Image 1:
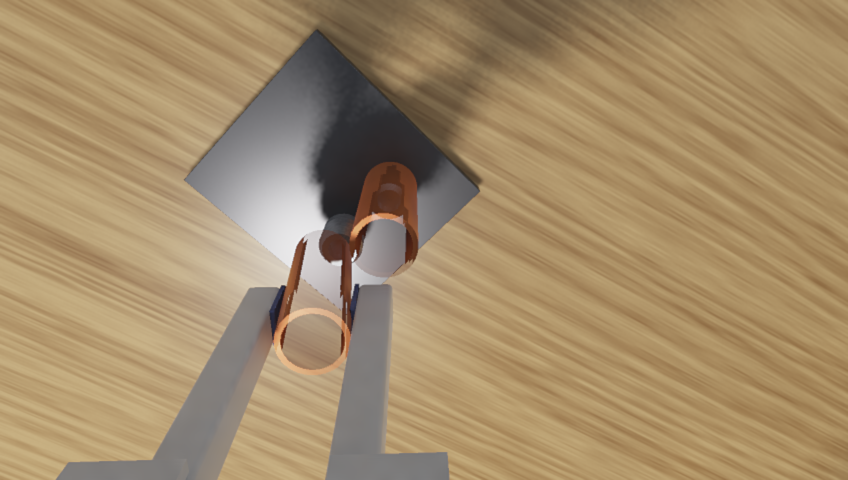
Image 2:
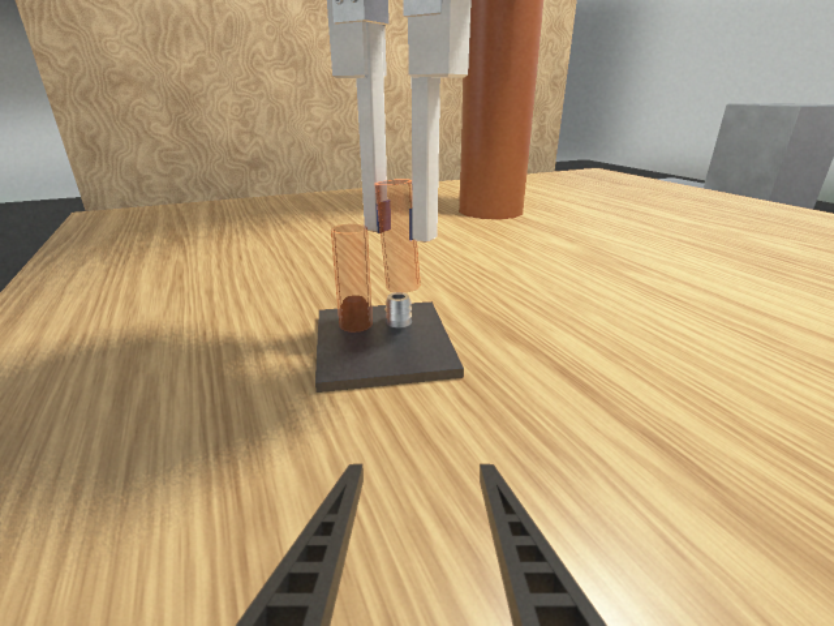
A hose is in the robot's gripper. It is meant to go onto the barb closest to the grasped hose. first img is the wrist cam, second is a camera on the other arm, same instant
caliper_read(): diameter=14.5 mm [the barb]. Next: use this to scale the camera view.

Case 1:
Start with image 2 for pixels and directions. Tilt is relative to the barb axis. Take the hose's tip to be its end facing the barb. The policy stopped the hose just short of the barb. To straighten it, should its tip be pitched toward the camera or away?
Its tip should be pitched away from the camera.

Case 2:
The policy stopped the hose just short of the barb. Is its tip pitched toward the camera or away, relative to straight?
Its tip is pitched toward the camera.

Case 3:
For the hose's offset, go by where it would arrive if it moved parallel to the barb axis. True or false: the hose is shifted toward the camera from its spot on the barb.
True

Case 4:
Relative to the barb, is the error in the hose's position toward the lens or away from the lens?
Toward the lens

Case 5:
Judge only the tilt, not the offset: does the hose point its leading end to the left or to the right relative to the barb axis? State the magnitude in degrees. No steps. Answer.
4 degrees right

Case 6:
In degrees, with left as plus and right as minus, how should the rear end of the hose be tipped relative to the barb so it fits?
-4°
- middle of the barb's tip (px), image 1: [339, 250]
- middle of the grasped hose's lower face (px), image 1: [323, 256]
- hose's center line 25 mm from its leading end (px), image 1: [319, 290]
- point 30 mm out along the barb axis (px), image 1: [327, 291]
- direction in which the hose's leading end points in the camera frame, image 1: [-0.11, -0.35, 0.93]
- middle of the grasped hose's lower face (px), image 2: [403, 287]
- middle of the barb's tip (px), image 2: [398, 296]
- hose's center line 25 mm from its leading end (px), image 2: [399, 239]
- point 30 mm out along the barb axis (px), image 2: [397, 241]
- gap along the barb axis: 6.7 mm
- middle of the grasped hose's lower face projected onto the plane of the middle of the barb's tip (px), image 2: [403, 298]
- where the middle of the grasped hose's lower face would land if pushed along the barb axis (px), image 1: [326, 248]

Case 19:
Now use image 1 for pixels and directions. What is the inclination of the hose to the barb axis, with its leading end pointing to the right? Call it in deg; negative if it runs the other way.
-5

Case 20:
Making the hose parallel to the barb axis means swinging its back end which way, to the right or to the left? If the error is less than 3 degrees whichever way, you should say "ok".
left
